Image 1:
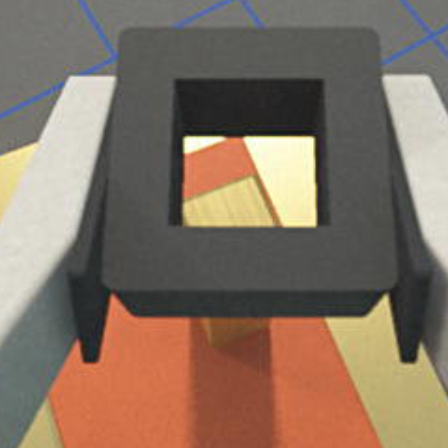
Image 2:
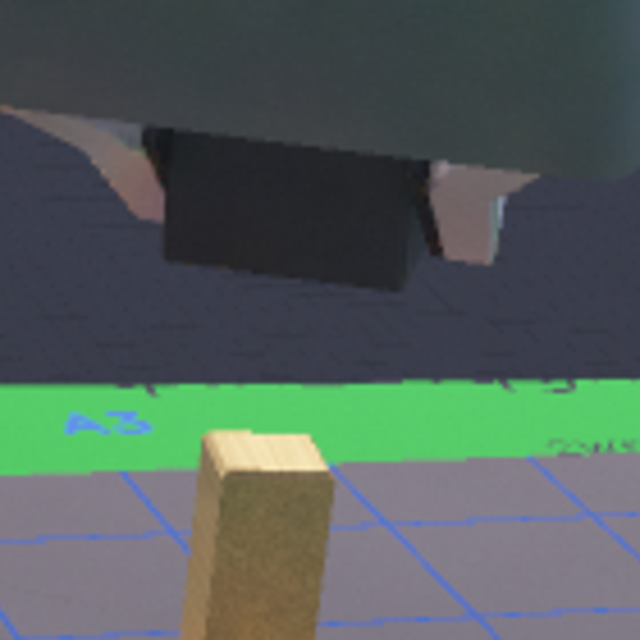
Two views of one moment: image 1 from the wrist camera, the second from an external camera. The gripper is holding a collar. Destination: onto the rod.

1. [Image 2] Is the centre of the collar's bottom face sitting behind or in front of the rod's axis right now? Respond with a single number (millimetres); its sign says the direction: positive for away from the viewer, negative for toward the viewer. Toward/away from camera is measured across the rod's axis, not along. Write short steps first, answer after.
Image 2: leading end at (303, 239), rod at (268, 451)
Image 1: leading end at (249, 199), rod at (231, 225)
Let g be the gap along the axis, d the offset away from image 2's camera, and s the offset to the right in image 2
s ≈ 1.2 mm
In image 2 it looks 25.6 mm out along the axis: 0.94 g + 0.35 d = 25.6
In image 1 it looks 3.3 mm out along the axis: 0.29 g + 0.94 d + 0.16 s = 3.3
Solving: g = 29.4 mm, d = -5.8 mm
=> -5.8
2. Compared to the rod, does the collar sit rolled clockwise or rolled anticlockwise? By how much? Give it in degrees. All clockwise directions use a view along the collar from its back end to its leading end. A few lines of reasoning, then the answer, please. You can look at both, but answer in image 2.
Across its leading end, its midline runs from (186, 223) to (423, 254)
Matched to the rod, that would run from (184, 239) to (421, 238)
So it's rolled about 23° clockwise
=> clockwise, 23 deg
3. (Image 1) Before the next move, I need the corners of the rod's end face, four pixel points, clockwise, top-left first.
(181, 204), (252, 177), (283, 246), (209, 276)
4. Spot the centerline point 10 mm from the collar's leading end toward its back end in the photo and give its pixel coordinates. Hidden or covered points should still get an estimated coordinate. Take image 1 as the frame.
(249, 173)
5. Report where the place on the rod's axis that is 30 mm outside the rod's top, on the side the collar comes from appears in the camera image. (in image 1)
(233, 157)
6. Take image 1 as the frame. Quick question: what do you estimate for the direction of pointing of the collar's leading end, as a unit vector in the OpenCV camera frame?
[0.01, 0.41, 0.91]
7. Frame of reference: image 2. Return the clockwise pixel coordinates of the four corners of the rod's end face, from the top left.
(211, 432), (307, 434), (327, 471), (229, 468)
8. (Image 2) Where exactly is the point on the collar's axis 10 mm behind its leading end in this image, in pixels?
(311, 157)
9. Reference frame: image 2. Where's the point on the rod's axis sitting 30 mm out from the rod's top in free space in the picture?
(296, 219)
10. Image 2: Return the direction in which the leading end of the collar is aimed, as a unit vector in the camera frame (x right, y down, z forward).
[-0.05, 0.84, 0.54]
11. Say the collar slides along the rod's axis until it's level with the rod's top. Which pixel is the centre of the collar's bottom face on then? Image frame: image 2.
(276, 468)
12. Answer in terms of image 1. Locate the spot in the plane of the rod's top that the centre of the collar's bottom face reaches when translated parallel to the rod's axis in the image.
(244, 258)
